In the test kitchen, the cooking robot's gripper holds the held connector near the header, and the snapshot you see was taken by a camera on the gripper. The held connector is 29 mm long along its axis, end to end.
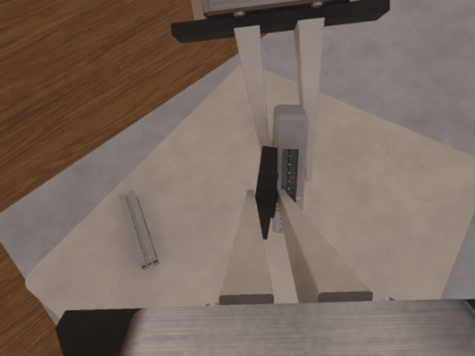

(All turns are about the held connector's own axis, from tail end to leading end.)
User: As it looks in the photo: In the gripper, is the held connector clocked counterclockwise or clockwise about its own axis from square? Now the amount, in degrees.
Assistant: 7 deg clockwise

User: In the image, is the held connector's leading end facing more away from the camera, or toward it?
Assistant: away

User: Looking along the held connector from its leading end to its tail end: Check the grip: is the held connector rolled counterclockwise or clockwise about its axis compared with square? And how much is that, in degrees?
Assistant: 7 deg counterclockwise

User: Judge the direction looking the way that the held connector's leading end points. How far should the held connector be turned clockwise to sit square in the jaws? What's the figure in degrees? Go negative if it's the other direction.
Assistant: -7

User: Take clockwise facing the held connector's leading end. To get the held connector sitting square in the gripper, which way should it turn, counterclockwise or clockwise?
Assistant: clockwise
